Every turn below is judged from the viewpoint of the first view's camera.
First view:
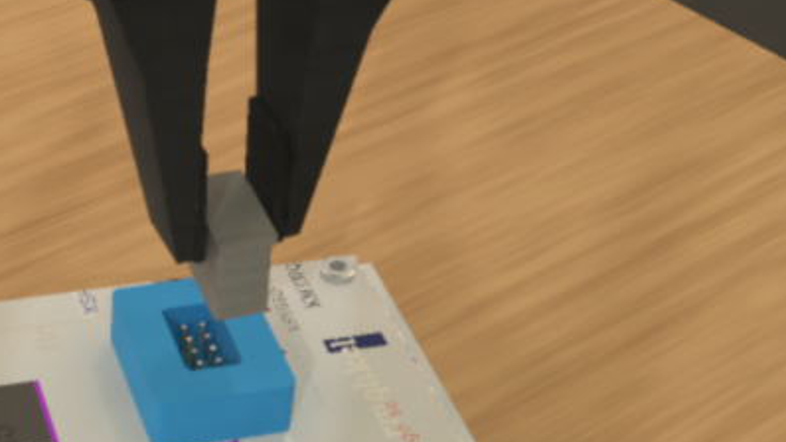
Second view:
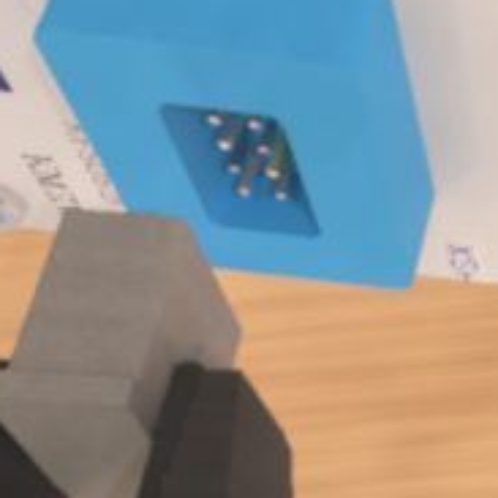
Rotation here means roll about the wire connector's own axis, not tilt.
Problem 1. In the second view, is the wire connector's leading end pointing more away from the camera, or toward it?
away

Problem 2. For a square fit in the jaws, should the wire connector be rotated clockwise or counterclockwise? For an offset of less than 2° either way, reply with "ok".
counterclockwise

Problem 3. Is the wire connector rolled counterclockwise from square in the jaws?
no
